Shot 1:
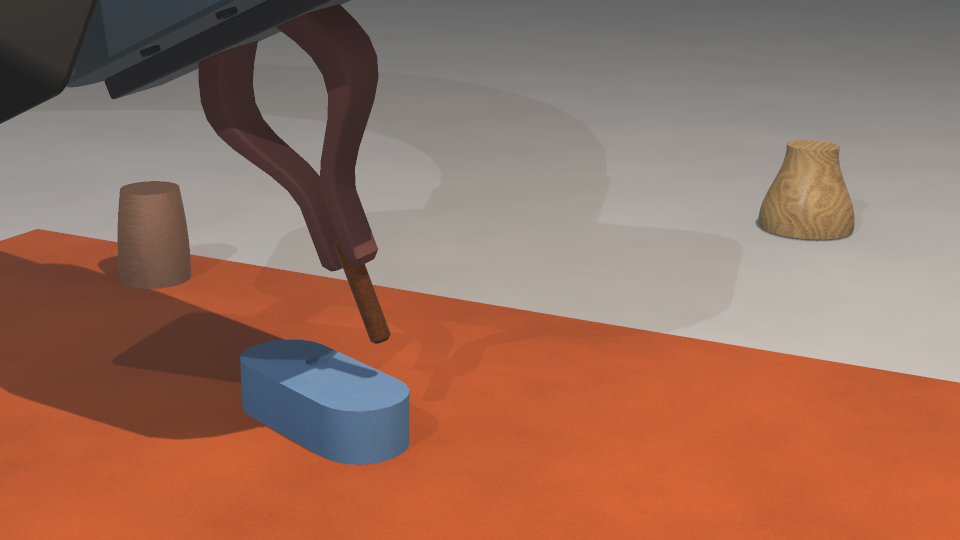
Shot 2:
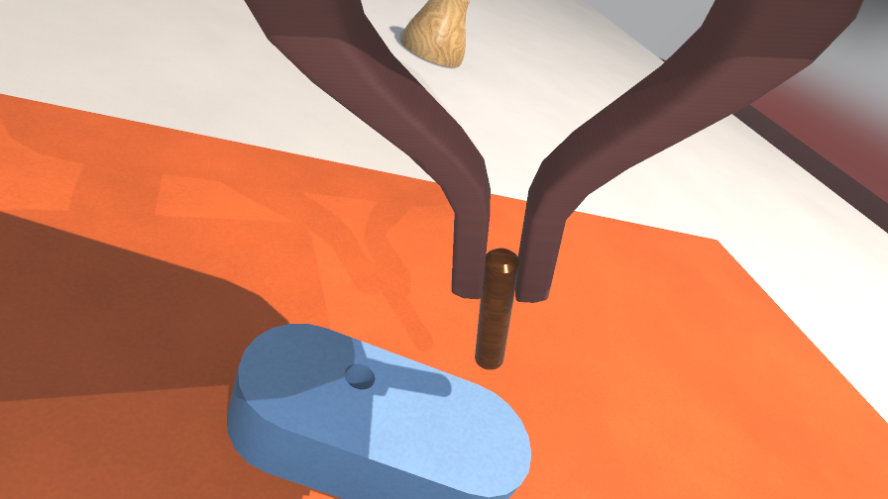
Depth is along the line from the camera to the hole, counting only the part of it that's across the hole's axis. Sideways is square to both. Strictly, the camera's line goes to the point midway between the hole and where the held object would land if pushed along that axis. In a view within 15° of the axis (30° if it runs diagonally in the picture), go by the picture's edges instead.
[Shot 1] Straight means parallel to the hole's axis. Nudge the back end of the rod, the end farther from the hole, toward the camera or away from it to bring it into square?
Toward the camera
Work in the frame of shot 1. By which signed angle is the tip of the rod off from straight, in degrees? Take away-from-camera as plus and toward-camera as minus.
-10°
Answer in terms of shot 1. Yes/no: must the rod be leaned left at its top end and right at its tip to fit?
no
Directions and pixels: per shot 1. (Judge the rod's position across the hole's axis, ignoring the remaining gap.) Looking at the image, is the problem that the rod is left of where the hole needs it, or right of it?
It's right of it.
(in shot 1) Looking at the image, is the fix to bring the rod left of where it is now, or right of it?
The fix is to bring it left.
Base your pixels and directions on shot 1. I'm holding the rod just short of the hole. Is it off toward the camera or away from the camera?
It's off toward the camera.
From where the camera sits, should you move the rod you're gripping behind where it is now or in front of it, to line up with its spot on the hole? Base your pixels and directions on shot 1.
Behind
